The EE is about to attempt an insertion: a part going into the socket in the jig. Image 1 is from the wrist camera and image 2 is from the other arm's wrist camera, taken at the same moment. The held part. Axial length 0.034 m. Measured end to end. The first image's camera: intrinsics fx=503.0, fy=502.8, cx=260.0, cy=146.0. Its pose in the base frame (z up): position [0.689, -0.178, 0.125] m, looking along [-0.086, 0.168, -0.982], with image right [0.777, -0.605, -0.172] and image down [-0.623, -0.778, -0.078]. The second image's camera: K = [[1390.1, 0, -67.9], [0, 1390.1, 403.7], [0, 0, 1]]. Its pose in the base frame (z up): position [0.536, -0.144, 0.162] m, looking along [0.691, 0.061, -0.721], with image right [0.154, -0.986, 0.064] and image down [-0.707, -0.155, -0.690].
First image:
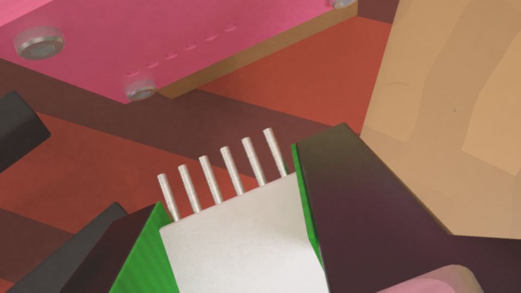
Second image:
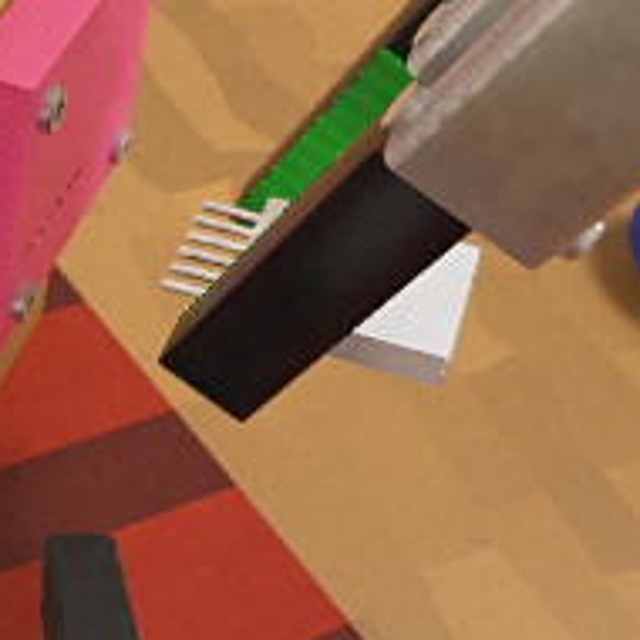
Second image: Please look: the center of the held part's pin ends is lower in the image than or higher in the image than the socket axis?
Higher
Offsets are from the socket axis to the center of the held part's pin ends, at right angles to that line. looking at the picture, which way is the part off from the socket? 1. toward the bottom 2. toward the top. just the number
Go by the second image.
2
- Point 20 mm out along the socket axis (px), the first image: (227, 167)
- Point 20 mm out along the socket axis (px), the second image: (200, 260)
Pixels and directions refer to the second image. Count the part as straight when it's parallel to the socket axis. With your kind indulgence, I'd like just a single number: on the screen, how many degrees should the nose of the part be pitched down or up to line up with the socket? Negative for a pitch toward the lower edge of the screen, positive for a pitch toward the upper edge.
+3°
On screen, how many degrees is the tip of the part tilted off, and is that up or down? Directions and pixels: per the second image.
3°, down
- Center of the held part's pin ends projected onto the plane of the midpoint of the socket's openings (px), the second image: (54, 200)
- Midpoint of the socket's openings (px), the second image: (53, 212)
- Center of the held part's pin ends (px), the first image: (213, 152)
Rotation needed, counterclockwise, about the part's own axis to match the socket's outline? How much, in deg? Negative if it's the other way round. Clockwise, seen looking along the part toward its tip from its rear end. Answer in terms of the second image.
0
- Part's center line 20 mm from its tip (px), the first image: (261, 282)
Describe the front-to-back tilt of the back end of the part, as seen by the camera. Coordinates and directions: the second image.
Leaning toward the camera
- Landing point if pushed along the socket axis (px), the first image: (172, 48)
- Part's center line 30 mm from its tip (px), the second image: (427, 307)
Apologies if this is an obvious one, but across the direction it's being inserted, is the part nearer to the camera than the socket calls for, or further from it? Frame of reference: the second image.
nearer
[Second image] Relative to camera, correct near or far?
Far
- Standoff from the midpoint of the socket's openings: 18 mm
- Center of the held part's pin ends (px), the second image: (184, 242)
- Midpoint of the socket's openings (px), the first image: (181, 50)
